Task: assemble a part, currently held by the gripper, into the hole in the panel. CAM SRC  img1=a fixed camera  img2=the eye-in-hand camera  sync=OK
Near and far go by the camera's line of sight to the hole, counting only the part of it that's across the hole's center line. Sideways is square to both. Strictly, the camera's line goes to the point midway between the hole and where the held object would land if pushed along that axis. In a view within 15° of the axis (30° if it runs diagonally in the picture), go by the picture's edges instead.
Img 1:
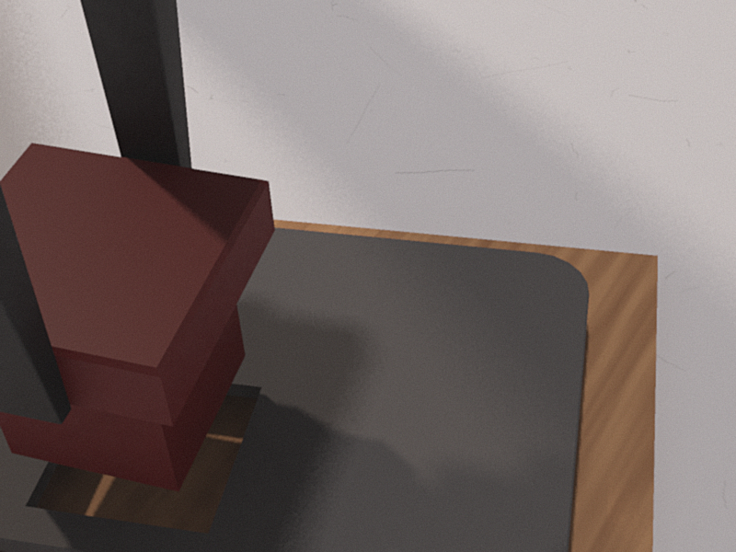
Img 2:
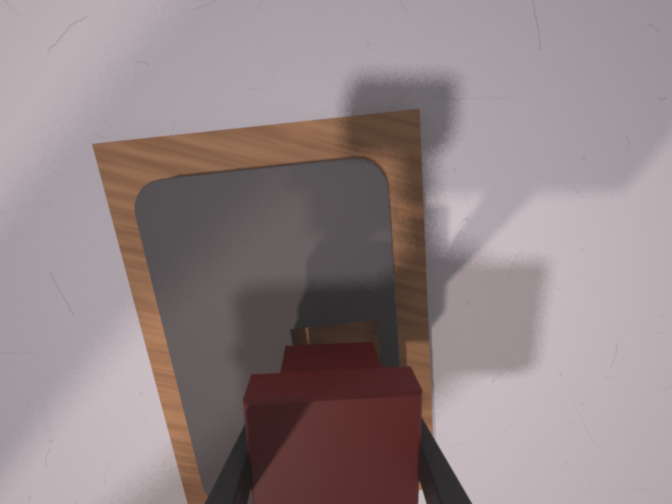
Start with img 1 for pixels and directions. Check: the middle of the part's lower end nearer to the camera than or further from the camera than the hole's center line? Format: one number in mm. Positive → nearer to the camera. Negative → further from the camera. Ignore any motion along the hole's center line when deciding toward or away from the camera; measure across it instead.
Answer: -5
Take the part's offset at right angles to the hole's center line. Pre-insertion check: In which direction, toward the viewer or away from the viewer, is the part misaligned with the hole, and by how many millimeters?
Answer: Away from the viewer, 5 mm
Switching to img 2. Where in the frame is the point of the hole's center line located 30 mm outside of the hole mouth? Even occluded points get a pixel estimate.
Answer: [341, 410]
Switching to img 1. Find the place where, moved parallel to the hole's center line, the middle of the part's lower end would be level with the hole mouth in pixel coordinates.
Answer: [139, 426]
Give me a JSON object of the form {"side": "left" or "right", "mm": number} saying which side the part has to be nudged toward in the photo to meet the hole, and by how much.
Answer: {"side": "right", "mm": 1}
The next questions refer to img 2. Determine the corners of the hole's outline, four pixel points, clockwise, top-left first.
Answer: [289, 329], [378, 319], [384, 396], [301, 405]
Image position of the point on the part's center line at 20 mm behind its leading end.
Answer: [332, 412]
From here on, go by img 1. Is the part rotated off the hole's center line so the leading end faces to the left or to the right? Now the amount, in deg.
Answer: 0 degrees
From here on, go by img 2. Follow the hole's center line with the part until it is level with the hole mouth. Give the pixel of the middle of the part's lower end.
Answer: [330, 372]
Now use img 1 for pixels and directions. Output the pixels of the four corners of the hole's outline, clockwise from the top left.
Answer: [97, 366], [261, 387], [208, 533], [25, 506]
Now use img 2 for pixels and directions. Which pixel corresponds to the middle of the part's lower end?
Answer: [330, 381]
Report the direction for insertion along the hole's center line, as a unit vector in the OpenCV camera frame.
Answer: [-0.03, -0.24, 0.97]
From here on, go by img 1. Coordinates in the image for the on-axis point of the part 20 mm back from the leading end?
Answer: [115, 341]
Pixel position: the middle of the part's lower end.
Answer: [133, 406]
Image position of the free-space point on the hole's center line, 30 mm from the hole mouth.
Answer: [120, 344]
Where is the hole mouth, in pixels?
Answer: [148, 444]
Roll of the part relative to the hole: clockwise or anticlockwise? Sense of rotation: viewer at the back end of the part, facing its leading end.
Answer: Clockwise
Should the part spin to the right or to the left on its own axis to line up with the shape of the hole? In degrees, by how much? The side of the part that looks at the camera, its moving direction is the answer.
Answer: 5 degrees right
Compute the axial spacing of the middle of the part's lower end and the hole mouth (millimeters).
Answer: 7
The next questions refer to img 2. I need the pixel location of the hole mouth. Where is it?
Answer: [338, 364]
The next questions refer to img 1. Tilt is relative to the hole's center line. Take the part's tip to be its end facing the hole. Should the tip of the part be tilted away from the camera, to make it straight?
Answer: No
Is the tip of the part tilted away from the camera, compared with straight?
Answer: Yes
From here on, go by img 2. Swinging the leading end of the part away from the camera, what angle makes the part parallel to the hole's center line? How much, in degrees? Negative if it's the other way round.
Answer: -1
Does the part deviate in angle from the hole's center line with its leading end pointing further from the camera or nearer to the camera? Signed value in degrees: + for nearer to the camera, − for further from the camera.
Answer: -1
